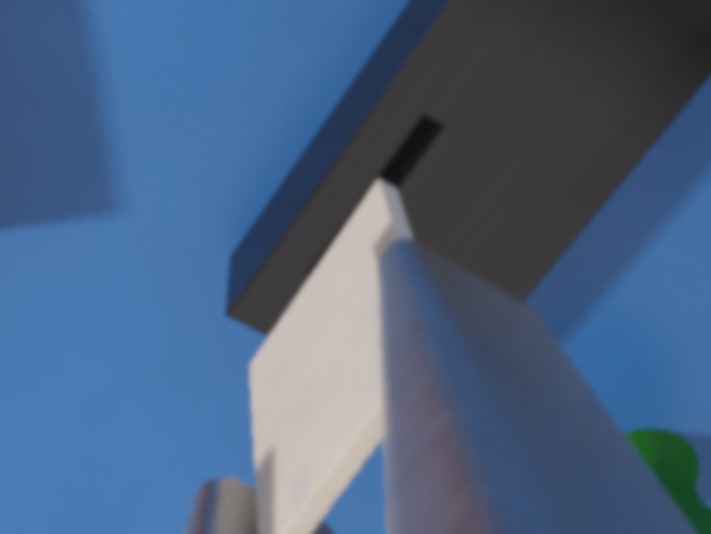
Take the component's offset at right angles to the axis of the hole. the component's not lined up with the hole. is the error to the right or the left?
to the left

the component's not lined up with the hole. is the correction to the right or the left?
to the right

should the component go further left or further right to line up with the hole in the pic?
further right

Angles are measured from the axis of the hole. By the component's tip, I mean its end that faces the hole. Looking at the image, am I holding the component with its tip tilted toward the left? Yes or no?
Yes

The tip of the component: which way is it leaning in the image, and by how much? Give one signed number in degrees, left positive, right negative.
3°

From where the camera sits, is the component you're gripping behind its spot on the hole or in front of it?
In front

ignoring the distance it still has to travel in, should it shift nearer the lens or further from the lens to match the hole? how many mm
further from the lens, 5 mm

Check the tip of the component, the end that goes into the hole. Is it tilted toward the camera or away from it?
Away from it

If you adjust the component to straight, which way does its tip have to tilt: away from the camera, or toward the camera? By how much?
Toward the camera, 4 degrees
